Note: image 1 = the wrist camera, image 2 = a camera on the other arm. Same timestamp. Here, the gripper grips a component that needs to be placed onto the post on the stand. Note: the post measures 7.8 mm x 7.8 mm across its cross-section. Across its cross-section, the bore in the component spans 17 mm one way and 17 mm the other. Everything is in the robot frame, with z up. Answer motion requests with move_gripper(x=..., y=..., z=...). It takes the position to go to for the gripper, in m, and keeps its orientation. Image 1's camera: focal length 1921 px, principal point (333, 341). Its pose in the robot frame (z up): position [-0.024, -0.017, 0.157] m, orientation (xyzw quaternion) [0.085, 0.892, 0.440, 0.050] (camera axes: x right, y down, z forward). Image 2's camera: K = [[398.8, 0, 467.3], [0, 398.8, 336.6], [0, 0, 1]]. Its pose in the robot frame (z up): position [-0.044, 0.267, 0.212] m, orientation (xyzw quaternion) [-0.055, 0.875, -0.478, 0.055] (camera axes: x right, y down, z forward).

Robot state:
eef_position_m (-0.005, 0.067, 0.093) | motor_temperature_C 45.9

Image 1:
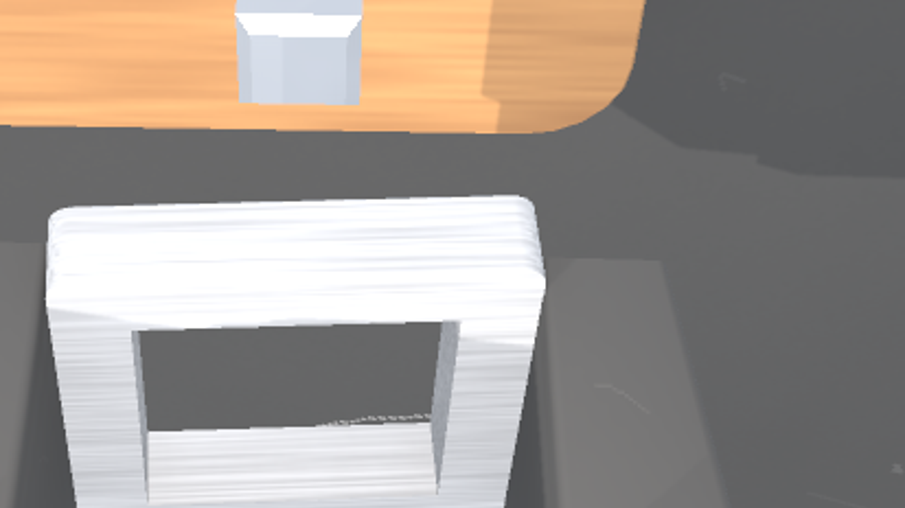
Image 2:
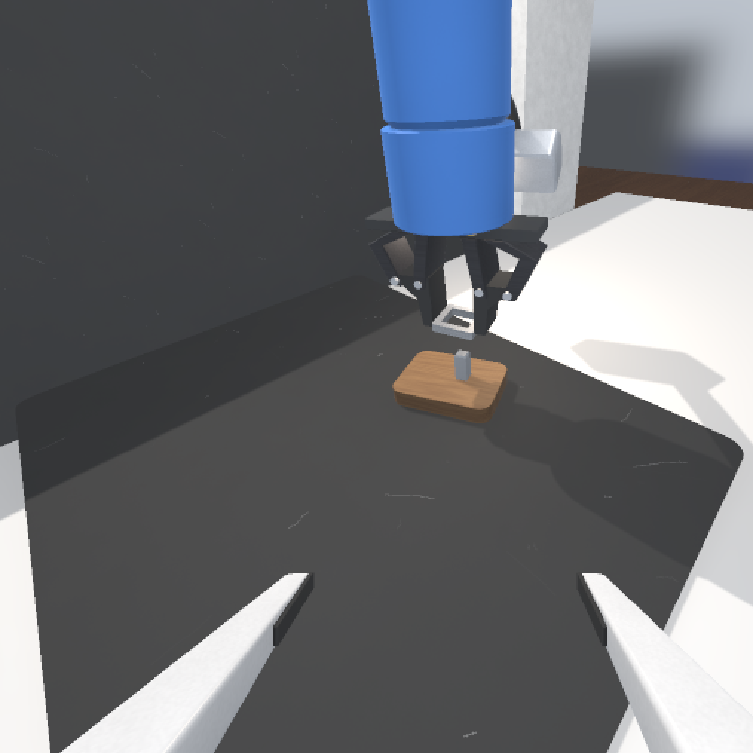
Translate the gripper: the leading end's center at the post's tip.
move_gripper(x=-0.005, y=0.066, z=0.072)

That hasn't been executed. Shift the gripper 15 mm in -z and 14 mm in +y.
move_gripper(x=-0.005, y=0.081, z=0.078)
